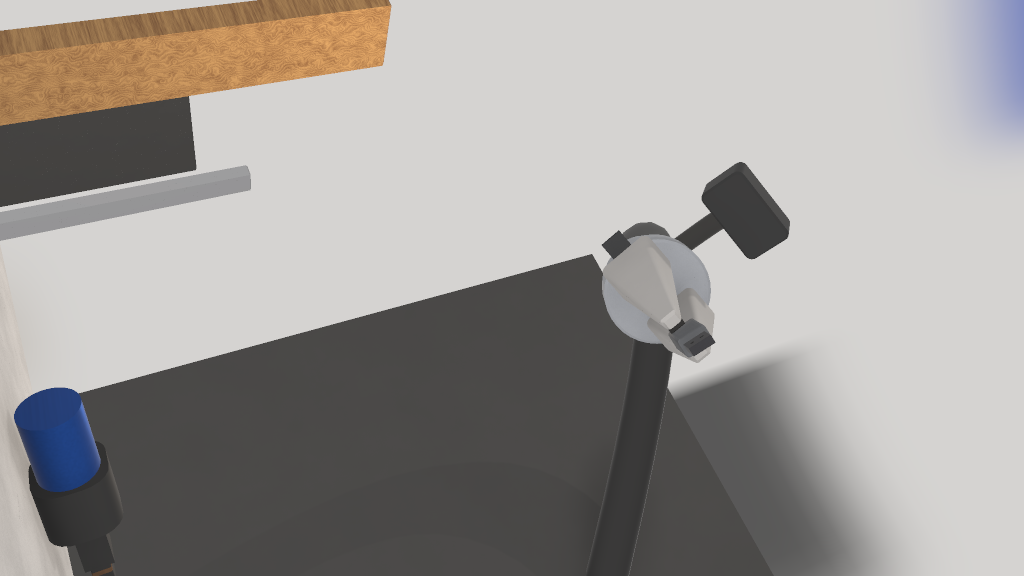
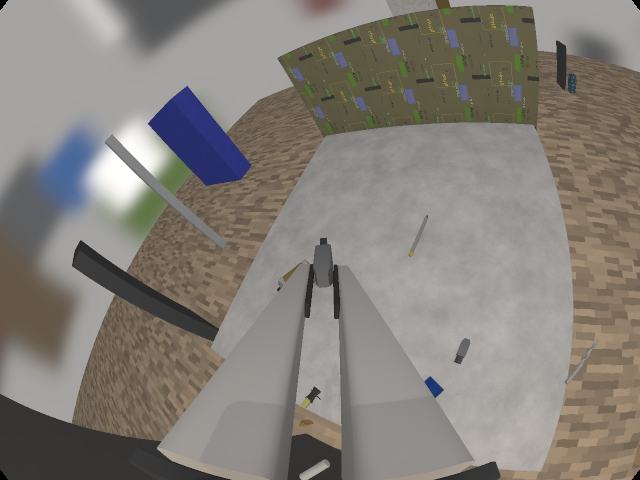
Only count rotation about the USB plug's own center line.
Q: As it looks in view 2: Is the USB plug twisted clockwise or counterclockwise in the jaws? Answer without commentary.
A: Counterclockwise
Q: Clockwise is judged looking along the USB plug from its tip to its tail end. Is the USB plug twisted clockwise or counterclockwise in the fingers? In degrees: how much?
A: 8.3 degrees clockwise
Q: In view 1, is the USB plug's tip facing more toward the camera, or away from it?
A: Toward
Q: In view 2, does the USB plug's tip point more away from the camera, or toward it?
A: Away
